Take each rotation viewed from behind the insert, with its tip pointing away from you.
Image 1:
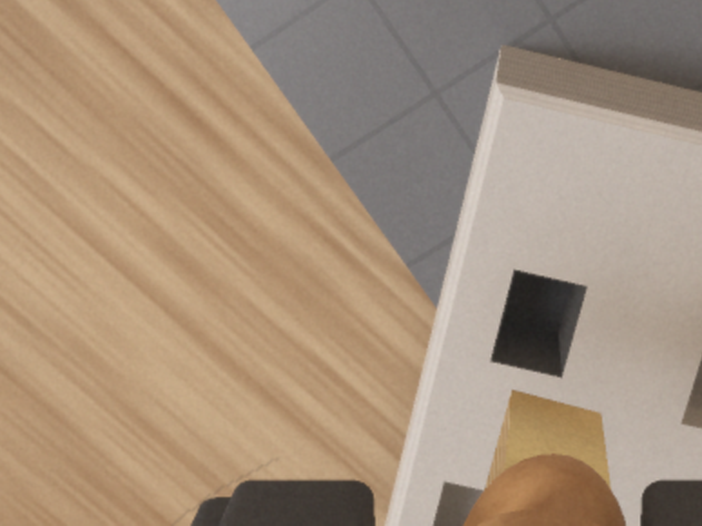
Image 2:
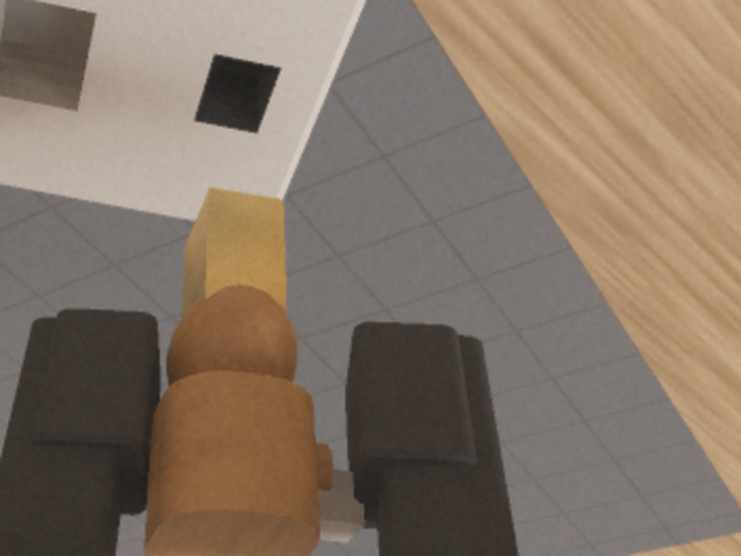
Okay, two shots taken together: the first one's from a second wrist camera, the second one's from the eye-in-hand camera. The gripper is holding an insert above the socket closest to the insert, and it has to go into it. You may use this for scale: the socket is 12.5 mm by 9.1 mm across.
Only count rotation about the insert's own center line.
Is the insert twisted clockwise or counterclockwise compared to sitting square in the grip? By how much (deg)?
clockwise, 14.6 deg
